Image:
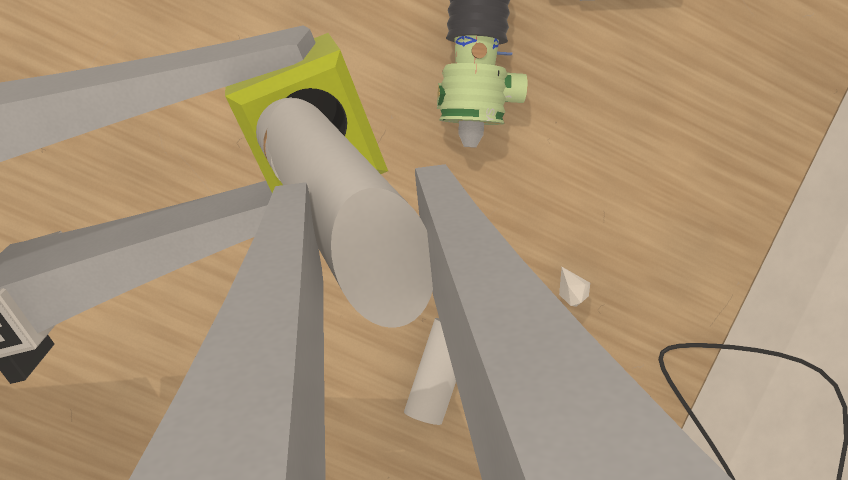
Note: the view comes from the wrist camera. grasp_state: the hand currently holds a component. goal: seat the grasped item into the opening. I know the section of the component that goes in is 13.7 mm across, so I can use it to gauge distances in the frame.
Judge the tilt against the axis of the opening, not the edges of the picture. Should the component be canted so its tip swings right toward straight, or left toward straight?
Right

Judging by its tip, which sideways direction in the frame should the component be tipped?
Right

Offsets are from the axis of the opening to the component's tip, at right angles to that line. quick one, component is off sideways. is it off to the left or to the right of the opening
to the left

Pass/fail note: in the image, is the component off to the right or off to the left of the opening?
Off to the left
